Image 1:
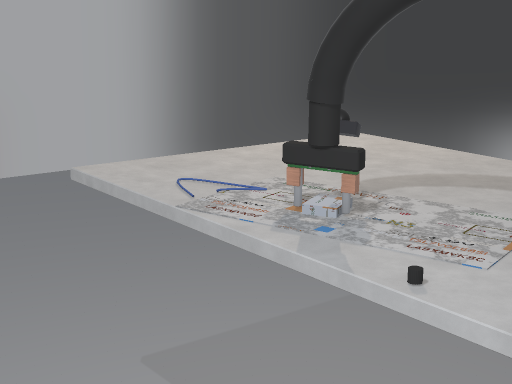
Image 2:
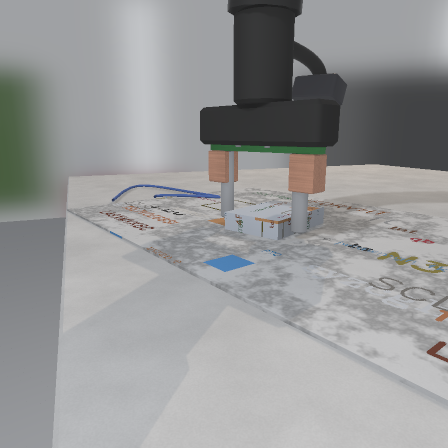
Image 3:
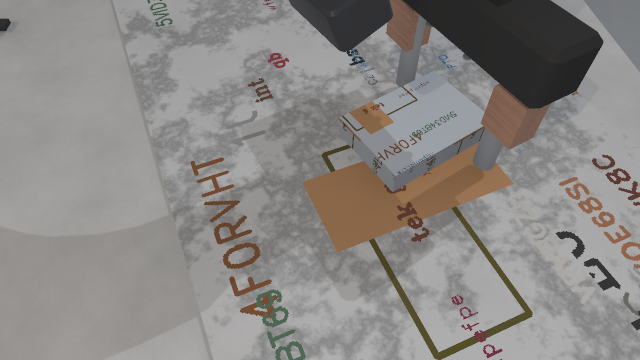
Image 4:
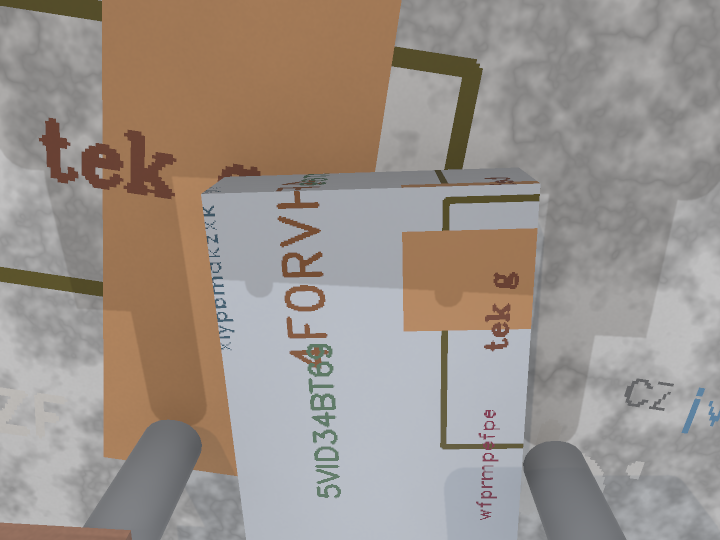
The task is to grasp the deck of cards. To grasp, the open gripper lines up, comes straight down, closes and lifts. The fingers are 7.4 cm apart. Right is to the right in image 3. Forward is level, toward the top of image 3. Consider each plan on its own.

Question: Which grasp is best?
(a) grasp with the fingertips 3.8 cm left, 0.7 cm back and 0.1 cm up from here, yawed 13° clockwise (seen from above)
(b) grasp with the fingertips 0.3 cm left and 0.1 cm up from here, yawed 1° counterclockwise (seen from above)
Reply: (b)

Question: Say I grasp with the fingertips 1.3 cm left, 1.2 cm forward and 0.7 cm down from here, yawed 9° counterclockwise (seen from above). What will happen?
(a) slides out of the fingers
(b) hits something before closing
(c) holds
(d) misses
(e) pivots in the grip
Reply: b

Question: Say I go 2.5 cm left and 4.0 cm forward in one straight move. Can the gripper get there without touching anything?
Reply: No

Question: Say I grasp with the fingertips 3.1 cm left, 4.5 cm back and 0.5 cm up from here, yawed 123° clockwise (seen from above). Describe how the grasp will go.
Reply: It slips out as the fingers close.

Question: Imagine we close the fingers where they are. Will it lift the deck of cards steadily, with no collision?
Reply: Yes

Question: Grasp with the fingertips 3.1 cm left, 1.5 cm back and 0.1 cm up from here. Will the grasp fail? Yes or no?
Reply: No

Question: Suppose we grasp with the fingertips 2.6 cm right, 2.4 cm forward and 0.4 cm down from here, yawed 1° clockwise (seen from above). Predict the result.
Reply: The fingers miss it, and close on air.

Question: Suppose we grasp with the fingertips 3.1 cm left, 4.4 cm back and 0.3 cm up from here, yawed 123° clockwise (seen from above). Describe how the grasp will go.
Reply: It slips out as the fingers close.

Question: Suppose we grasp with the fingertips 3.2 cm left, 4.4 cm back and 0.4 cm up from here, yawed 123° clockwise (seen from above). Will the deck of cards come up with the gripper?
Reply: No

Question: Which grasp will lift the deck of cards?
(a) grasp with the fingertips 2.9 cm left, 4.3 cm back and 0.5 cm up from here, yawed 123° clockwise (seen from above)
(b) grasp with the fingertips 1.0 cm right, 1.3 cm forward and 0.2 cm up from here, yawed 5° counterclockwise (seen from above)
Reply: (b)
